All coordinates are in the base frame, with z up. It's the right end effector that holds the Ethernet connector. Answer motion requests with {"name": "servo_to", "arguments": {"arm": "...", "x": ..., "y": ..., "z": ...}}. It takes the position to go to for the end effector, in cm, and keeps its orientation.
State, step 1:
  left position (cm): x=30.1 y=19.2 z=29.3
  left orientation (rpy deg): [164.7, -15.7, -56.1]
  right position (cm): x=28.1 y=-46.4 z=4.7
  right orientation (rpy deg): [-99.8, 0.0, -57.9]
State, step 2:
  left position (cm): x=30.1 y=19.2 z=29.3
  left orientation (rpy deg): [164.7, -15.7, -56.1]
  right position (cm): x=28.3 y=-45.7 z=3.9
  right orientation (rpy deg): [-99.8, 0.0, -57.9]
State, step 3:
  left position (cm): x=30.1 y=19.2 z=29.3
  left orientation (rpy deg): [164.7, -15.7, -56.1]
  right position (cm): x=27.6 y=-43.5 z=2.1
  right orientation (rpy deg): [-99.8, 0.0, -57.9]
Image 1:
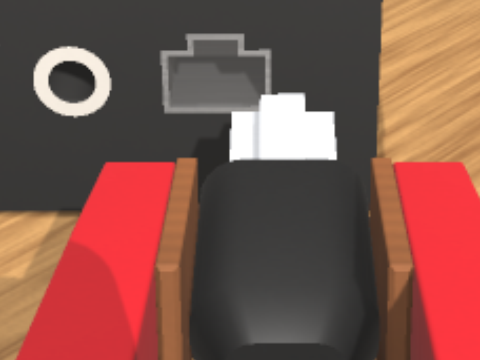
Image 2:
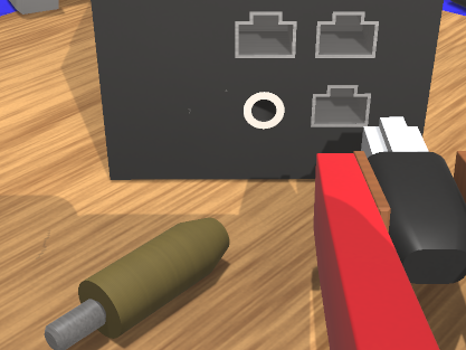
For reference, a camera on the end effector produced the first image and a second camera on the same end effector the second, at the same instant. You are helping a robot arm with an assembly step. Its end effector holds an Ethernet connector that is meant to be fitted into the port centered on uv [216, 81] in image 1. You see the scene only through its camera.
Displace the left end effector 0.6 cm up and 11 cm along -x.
{"name": "servo_to", "arguments": {"arm": "left", "x": 19.1, "y": 19.2, "z": 29.9}}
